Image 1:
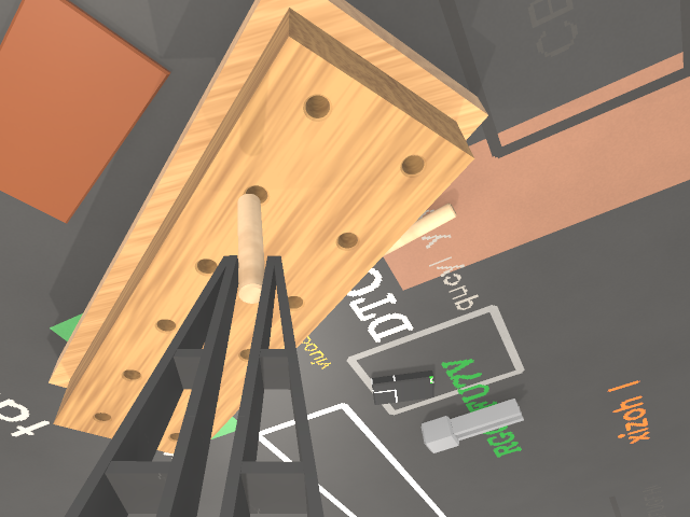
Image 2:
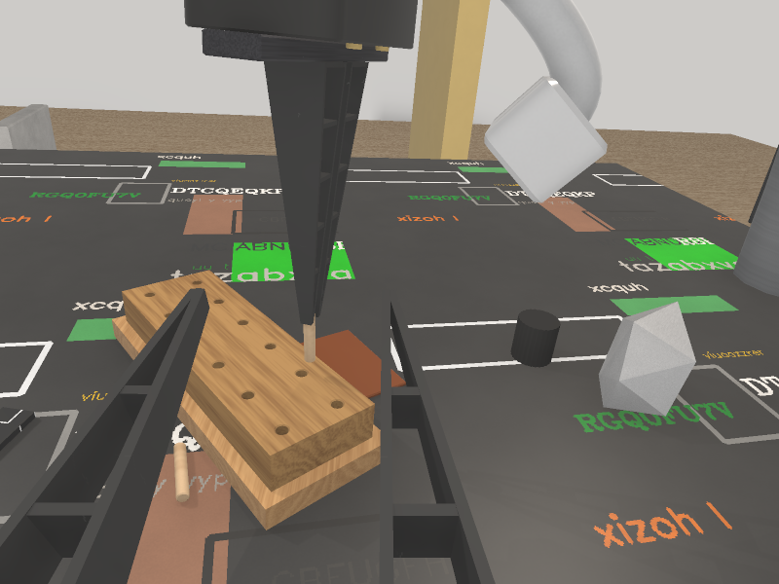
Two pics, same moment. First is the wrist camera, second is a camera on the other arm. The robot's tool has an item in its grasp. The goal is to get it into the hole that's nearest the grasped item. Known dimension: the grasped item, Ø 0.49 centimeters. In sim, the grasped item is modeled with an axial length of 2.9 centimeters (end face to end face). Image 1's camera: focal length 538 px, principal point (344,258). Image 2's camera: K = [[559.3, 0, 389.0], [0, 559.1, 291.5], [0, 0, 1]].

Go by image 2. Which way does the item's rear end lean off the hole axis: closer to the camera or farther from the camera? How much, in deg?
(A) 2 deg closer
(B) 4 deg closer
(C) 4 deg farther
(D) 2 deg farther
B

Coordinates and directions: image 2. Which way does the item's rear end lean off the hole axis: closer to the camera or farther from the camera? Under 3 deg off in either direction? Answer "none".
closer
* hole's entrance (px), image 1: (256,196)
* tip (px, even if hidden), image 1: (249,201)
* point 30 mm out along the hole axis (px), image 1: (248,285)
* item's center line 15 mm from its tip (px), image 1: (250,245)
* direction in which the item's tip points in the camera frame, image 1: [-0.16, -0.65, 0.74]
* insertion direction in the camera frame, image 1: [-0.07, -0.66, 0.75]
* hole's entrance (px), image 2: (301,372)
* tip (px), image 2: (310,359)
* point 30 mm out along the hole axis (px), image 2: (301,313)
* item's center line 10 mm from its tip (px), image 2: (309,341)
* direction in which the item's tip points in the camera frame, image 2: [-0.06, 0.85, 0.53]
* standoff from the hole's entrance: 7.2 mm
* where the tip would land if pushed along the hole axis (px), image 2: (309,373)
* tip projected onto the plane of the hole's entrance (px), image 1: (250,183)

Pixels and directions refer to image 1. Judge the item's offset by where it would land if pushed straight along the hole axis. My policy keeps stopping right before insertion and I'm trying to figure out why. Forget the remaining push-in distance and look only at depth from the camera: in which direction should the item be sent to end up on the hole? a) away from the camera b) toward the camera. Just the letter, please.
a

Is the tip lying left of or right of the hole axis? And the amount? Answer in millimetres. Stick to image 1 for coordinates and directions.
1.5 mm left

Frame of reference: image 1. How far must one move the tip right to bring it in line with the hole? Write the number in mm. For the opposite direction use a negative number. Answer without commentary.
+1.5
